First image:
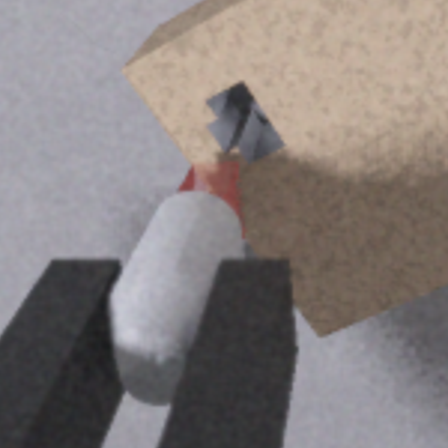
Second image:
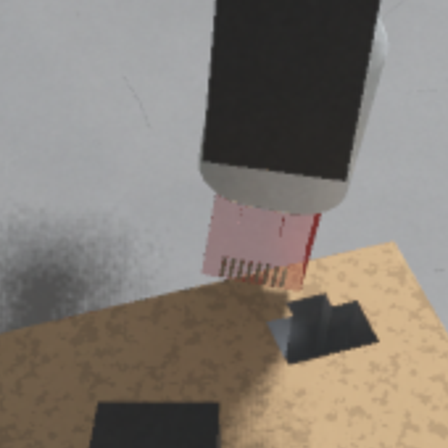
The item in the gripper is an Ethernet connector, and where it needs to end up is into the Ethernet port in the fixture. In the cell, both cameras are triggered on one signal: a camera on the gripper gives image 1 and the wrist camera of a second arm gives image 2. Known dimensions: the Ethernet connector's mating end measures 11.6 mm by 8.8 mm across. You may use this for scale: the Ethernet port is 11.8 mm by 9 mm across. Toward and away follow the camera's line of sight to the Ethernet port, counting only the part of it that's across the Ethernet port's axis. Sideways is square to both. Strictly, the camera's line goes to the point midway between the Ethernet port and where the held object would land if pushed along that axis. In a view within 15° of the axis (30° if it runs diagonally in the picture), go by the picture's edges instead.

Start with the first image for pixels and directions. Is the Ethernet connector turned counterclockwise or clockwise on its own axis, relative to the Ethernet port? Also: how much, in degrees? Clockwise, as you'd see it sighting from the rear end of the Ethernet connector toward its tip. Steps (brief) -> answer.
Across its tip, its midline runs from (191, 197) to (249, 196)
Matched to the Ethernet port, that would run from (196, 209) to (245, 184)
So it's rolled about 27° clockwise
=> clockwise, 27°

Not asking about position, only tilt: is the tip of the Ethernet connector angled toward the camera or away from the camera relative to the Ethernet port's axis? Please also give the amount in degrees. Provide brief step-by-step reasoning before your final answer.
Tip at (220, 197)
30 mm back along its center line: (176, 307)
If it were straight, that would be at (172, 319)
The difference has a component of 12.7 px toward the camera
At about 6.56 px/mm, that's 12.7 / 6.56 = 1.9 mm
Its rear end leans asin(1.9 / 30) = 4° that way, so its tip points away from the camera
=> away, 4°

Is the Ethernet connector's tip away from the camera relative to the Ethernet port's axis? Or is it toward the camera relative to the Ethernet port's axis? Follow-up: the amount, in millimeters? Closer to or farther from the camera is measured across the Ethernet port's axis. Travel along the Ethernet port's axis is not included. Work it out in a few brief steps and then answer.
The first image: tip at (220, 197), Ethernet port at (246, 123)
The second image: tip at (253, 262), Ethernet port at (323, 332)
Let g be the gap along the axis, d the offset away from the first image's camera, and s the offset to the right in the first image
s ≈ 0.4 mm
In the first image it looks 11.7 mm out along the axis: 0.43 g + 0.9 d = 11.7
In the second image it looks 6.4 mm out along the axis: 0.64 g + 0.28 d - 0.71 s = 6.4
Solving: g = 6.0 mm, d = 10.1 mm
=> away, 10.1 mm
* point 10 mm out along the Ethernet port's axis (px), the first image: (234, 152)
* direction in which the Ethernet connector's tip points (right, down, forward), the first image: [-0.02, -0.51, 0.86]
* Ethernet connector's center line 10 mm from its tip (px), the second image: (266, 205)
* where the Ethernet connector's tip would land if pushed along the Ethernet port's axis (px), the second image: (249, 296)
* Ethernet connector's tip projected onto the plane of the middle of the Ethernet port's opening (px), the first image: (227, 178)
